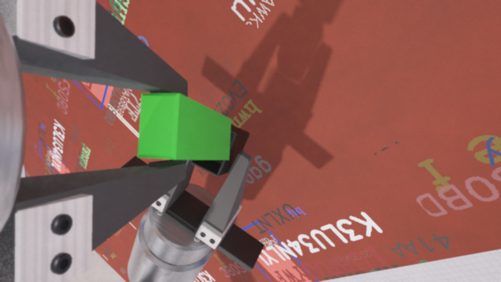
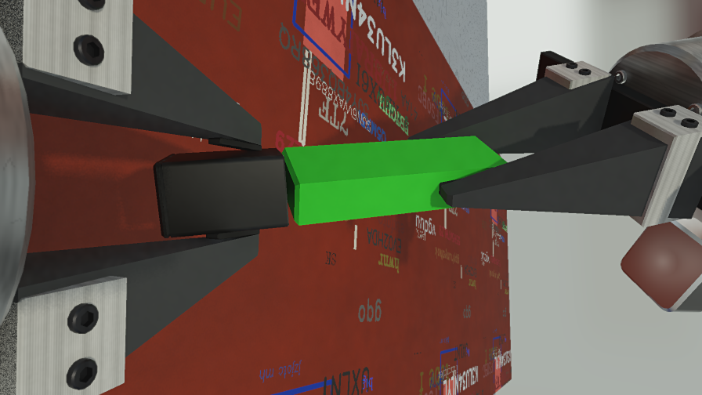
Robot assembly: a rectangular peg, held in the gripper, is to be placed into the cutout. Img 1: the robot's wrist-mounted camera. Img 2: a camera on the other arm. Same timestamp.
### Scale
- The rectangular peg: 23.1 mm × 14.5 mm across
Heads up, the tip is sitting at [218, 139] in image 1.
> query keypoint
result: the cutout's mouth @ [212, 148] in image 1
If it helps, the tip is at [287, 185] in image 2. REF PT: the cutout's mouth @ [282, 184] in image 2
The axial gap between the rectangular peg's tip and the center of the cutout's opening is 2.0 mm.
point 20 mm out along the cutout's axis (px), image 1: [199, 149]
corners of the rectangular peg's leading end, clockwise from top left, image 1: [209, 120], [229, 121], [227, 157], [207, 156]
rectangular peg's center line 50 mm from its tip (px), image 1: [183, 131]
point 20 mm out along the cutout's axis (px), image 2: [348, 179]
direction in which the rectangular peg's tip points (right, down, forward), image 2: [-0.95, 0.09, -0.30]
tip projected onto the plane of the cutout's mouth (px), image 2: [281, 185]
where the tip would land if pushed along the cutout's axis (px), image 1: [219, 139]

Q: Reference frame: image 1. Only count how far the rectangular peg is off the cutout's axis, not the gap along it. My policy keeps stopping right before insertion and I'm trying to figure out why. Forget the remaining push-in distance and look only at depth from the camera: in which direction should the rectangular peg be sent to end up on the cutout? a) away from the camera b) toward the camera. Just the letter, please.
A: a

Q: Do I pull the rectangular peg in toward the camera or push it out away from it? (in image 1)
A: Push it out away from the camera, 4.5 mm.

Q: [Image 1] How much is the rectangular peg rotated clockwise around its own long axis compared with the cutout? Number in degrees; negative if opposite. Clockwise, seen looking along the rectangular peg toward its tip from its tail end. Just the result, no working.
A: -23

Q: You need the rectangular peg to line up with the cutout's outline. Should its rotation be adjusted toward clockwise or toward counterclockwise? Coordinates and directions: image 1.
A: It should be adjusted toward clockwise.

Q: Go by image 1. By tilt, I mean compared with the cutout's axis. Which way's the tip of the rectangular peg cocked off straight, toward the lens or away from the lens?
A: Away

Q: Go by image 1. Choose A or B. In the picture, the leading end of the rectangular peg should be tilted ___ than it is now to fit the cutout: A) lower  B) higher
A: B

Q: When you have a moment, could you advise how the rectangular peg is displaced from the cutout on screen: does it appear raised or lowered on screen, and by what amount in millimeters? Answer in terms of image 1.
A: Raised, 4.9 mm

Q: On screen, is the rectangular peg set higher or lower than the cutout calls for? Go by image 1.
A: higher

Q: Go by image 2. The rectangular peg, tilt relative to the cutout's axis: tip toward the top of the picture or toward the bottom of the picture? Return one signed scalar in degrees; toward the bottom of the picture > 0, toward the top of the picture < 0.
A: 1
